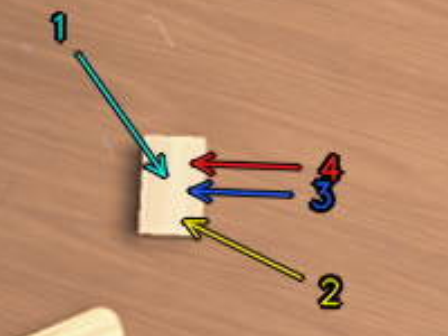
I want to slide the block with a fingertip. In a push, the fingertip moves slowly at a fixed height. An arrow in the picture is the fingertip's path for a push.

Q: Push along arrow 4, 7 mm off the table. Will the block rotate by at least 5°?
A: Yes
